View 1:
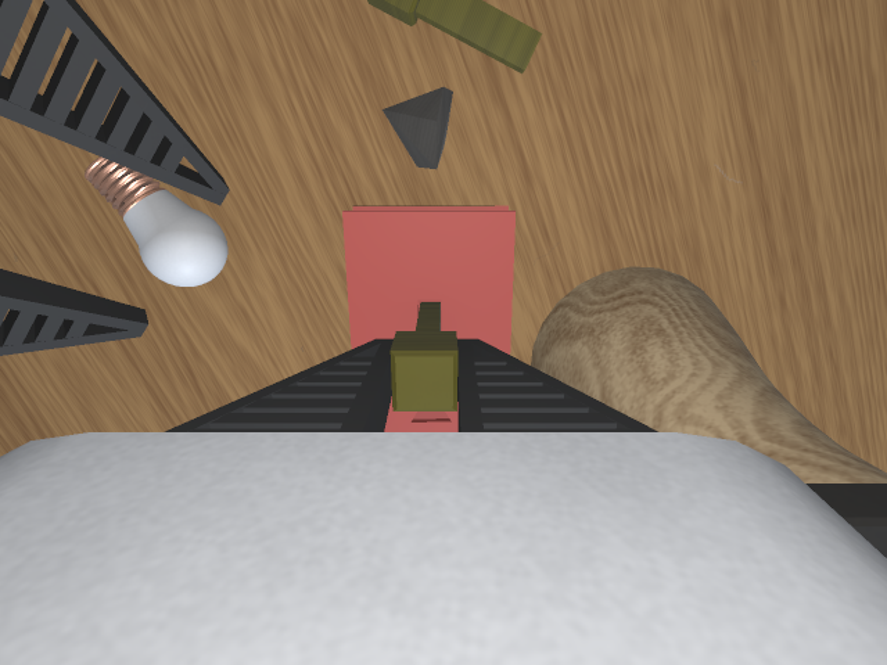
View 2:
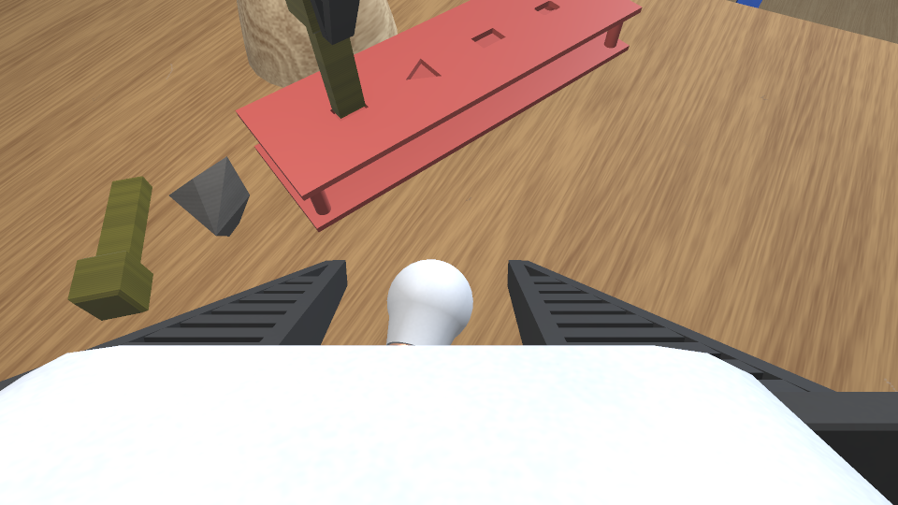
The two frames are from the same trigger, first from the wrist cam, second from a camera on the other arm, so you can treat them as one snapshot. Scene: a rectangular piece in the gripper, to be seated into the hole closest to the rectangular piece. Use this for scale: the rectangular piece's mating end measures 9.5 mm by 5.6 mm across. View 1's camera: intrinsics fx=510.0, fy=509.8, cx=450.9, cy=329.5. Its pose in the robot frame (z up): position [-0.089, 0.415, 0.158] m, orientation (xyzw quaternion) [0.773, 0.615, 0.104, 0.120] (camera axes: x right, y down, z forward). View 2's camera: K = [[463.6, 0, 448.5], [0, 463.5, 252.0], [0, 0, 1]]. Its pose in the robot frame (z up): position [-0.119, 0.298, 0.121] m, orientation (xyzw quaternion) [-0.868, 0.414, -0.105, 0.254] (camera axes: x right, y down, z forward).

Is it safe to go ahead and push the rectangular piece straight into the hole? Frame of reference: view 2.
Yes. It's lined up and straight, so slide it straight in.
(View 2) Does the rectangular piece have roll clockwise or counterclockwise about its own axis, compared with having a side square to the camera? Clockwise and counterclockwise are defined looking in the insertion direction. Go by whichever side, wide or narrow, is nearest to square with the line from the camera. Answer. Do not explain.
Counterclockwise
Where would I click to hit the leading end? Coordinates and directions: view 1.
[430, 318]
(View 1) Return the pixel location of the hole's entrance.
[429, 317]
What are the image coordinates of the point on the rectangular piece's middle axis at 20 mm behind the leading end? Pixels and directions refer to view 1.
[428, 341]
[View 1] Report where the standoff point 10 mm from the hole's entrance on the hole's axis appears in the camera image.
[428, 328]
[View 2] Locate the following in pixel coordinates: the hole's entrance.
[349, 108]
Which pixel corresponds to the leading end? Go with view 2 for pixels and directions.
[348, 107]
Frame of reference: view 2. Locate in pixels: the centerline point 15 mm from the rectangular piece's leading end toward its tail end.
[338, 68]
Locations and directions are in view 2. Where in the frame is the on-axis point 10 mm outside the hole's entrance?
[342, 82]
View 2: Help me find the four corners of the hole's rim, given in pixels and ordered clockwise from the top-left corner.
[329, 110], [357, 96], [368, 106], [340, 121]
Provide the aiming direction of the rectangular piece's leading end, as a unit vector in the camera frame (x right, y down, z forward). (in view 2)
[0.03, 0.52, 0.85]
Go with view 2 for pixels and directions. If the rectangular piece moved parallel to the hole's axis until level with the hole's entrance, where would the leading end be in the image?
[349, 108]
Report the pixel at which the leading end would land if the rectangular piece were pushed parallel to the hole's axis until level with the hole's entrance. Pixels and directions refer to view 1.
[430, 318]
